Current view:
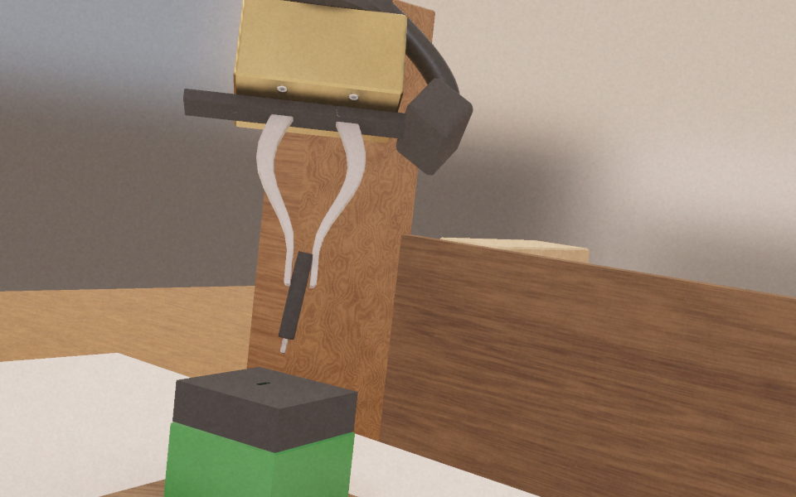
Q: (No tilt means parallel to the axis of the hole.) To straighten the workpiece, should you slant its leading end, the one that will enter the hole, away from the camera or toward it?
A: away
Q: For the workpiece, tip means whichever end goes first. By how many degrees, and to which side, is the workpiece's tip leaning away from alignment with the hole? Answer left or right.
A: 7.3 degrees, left
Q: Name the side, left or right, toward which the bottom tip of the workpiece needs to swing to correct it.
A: right
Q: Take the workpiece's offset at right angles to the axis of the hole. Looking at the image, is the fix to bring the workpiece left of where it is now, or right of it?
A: The fix is to bring it left.
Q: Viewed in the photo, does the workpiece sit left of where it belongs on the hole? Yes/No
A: No
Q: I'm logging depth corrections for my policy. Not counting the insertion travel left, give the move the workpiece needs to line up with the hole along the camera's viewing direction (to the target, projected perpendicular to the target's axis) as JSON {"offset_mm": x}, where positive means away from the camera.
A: {"offset_mm": -6.1}
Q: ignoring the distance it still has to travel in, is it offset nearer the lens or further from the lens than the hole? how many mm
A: further from the lens, 6.1 mm
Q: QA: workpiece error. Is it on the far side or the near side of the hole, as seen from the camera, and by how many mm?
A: Far side, 6.1 mm
